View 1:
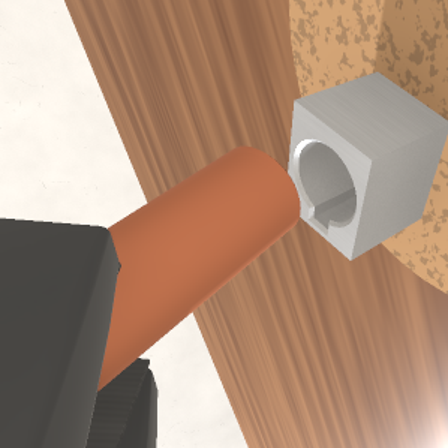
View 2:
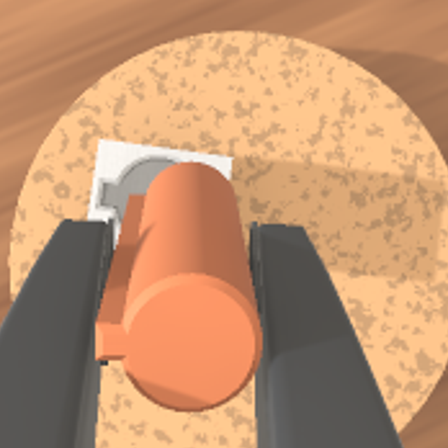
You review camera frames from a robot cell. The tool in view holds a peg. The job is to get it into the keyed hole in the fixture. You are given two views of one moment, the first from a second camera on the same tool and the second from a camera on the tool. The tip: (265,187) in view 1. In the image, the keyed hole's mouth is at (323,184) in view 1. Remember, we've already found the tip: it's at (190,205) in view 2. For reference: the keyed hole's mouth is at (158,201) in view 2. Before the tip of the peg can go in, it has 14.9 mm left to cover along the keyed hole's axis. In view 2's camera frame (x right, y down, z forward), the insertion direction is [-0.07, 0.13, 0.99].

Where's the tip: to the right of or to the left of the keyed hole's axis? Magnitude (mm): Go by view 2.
6.0 mm right

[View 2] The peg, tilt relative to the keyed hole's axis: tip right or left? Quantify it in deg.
1.8° right

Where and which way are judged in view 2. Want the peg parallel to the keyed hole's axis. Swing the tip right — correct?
no

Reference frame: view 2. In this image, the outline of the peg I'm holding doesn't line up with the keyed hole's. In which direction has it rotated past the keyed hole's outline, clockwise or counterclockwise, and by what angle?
Counterclockwise, 6.4°.

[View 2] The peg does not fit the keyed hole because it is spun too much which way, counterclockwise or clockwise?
counterclockwise

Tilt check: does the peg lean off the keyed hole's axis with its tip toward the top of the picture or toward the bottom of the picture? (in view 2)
up

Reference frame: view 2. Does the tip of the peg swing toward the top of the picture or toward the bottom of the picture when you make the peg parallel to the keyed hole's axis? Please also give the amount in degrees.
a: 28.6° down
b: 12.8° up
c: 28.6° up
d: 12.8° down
d
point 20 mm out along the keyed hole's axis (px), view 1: (242,223)
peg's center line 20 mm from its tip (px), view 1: (184,247)
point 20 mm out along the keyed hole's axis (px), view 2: (158,203)
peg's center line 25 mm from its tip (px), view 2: (190,243)
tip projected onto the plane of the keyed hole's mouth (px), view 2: (188,204)
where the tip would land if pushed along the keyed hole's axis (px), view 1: (326,160)

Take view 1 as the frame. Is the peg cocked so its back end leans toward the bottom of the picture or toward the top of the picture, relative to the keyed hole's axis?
down

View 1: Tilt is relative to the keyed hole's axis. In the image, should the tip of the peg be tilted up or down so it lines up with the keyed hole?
down
